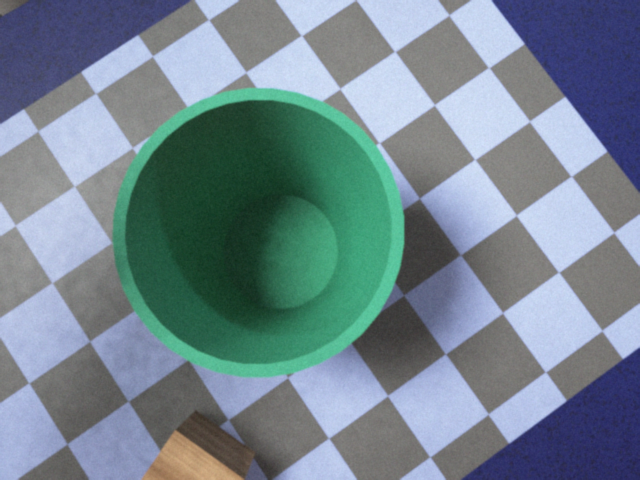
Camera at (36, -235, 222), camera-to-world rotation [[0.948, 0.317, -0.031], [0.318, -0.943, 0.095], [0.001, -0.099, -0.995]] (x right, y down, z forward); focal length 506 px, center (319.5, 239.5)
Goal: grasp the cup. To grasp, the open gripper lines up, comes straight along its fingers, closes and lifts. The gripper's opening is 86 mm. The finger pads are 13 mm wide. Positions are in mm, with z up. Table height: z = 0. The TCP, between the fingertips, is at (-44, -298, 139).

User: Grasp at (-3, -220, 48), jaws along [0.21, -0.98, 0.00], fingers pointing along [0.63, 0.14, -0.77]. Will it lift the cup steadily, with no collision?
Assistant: Yes.
